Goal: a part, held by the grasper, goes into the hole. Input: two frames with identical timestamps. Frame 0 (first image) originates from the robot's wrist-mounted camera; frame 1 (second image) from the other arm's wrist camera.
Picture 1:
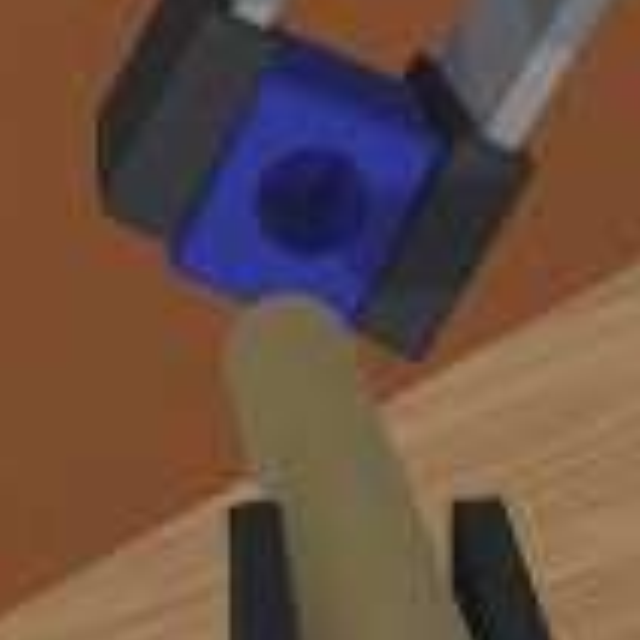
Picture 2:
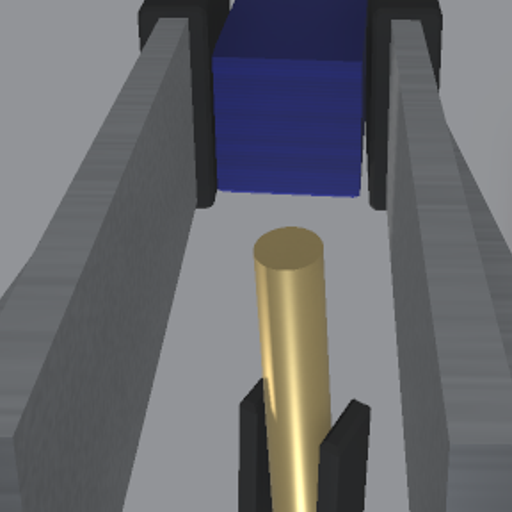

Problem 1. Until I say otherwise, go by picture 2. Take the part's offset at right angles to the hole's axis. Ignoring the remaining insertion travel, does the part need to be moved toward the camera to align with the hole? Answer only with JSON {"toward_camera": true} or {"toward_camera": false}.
{"toward_camera": true}
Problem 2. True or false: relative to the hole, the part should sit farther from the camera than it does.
False
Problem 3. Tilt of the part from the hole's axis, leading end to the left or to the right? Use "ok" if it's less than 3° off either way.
ok
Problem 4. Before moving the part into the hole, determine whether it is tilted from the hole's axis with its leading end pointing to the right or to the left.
left
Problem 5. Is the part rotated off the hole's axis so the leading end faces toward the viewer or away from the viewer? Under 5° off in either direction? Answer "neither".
neither
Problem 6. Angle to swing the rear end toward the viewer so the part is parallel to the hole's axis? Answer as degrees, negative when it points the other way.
-1
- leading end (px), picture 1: (286, 351)
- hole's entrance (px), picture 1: (313, 202)
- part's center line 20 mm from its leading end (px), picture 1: (329, 480)
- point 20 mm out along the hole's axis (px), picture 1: (343, 296)
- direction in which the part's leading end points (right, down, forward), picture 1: [-0.09, -0.23, 0.97]
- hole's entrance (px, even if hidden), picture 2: (296, 157)
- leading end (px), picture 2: (288, 247)
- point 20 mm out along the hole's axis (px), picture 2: (297, 280)
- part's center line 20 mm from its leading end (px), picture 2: (295, 357)
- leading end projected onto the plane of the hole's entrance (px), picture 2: (286, 131)
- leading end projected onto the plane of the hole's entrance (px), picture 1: (263, 255)
